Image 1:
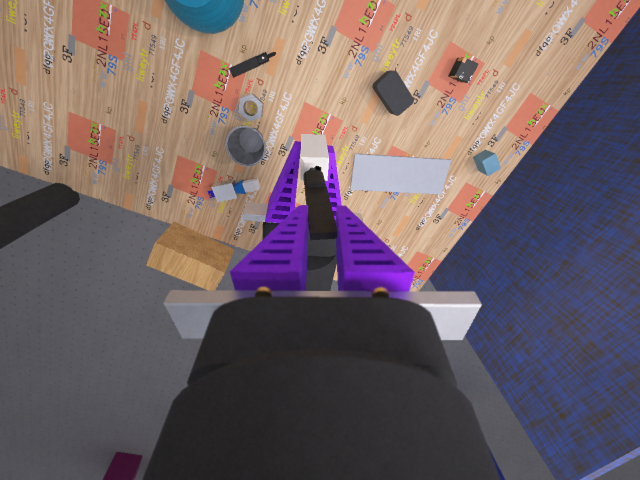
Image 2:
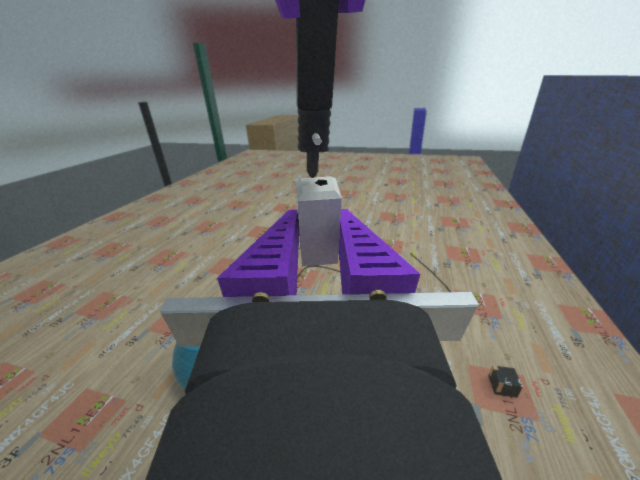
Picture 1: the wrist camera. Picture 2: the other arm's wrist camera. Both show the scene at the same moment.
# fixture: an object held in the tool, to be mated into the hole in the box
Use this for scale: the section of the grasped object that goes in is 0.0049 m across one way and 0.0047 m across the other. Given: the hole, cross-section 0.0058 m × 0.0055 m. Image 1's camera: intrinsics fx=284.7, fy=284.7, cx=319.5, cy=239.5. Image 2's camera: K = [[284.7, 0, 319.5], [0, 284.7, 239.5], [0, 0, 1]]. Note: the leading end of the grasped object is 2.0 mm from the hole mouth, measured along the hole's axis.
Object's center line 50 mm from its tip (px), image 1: [319, 213]
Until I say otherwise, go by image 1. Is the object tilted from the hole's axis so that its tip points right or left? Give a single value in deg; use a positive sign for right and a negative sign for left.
-3
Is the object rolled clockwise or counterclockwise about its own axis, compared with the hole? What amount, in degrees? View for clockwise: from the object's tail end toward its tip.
Hard to tell from this view: probably between 3 degrees clockwise and 31 degrees counterclockwise. I'd look again from closer, or from another side.
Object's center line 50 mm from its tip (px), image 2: [316, 27]
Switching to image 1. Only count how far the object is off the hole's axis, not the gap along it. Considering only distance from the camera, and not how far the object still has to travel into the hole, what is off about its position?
It is too close to the camera
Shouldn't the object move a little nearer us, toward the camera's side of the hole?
No
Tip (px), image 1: [311, 168]
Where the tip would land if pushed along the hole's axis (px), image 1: [311, 167]
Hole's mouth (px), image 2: [321, 182]
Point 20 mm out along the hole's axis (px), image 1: [318, 185]
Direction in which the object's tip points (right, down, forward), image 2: [-0.04, 0.78, 0.63]
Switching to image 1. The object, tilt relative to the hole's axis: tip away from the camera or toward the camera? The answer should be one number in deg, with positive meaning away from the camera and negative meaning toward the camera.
2
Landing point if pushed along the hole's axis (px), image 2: [312, 181]
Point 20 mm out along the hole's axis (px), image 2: [321, 135]
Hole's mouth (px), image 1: [317, 169]
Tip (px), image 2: [312, 176]
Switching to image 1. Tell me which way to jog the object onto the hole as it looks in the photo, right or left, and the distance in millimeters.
Right, 3 millimeters
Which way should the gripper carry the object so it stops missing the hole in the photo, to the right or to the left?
It should carry it to the right.
